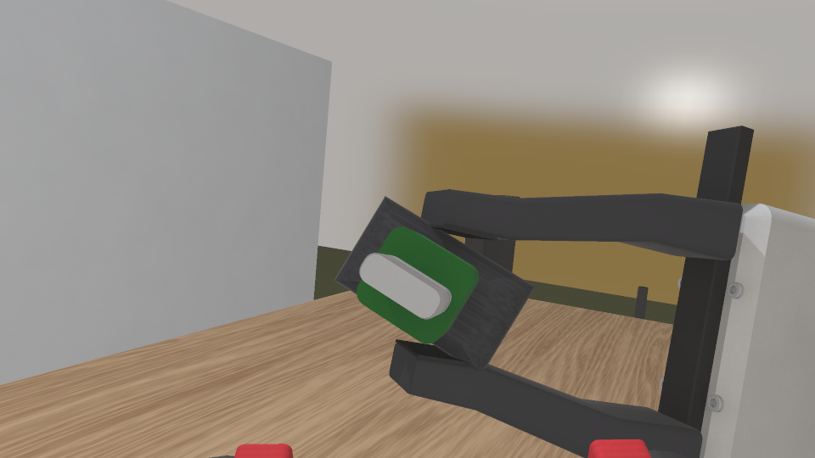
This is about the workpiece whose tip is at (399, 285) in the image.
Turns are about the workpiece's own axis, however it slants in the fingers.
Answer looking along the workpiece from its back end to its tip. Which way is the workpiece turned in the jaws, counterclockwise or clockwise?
Counterclockwise
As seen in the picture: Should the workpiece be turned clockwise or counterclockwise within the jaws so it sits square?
Counterclockwise
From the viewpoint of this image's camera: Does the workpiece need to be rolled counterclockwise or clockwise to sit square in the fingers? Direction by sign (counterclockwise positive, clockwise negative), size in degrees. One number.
20
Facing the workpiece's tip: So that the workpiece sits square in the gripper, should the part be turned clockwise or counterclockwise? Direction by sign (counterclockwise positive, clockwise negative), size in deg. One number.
20
